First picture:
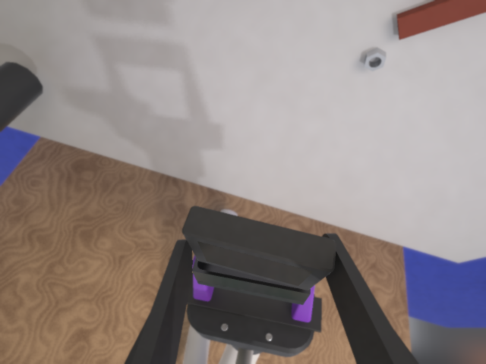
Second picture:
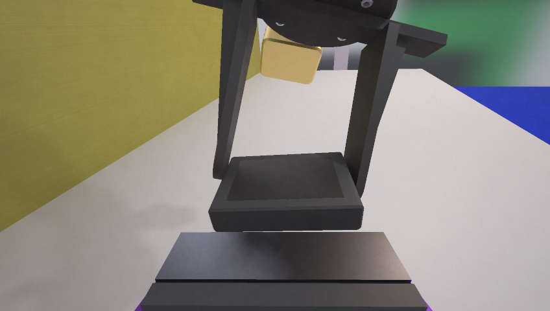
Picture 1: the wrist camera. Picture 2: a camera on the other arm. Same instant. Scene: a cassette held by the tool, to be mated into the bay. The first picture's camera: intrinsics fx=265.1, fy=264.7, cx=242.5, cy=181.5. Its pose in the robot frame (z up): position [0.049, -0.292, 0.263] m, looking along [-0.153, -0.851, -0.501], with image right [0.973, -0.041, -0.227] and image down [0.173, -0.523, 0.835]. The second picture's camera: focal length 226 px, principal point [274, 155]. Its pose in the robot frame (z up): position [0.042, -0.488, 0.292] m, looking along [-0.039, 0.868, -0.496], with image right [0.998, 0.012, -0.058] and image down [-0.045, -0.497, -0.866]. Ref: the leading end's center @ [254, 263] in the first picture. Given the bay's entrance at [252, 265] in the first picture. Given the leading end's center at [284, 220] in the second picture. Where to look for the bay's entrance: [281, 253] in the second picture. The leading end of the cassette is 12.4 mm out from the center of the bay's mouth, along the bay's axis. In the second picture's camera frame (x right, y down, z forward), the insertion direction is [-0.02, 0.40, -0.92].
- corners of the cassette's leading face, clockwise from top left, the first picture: [205, 239], [310, 266], [308, 289], [198, 259]
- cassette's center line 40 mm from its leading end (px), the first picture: [258, 236]
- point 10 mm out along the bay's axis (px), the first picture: [252, 258]
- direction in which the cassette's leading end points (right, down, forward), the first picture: [0.00, 0.51, 0.86]
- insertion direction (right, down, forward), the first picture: [0.02, 0.61, 0.79]
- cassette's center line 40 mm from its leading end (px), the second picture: [285, 164]
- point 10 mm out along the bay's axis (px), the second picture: [281, 232]
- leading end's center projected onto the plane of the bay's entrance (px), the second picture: [285, 246]
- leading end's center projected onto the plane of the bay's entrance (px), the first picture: [253, 271]

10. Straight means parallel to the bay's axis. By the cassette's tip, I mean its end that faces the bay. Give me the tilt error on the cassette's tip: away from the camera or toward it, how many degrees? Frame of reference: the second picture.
Away from the camera, 6°

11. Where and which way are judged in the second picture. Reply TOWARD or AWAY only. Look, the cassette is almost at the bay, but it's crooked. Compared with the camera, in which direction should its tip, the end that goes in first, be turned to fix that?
TOWARD

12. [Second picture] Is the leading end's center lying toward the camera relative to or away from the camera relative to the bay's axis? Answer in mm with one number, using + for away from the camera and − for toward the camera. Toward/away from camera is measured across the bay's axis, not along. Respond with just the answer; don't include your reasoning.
-3.2

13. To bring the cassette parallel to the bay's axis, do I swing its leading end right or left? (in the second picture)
right

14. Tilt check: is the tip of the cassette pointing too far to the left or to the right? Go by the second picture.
left

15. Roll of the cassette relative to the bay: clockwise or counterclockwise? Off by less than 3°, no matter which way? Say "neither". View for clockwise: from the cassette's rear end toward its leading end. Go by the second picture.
clockwise

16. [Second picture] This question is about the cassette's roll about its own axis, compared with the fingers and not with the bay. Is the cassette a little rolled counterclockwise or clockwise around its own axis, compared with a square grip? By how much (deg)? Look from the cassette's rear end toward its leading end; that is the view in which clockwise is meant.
clockwise, 17°
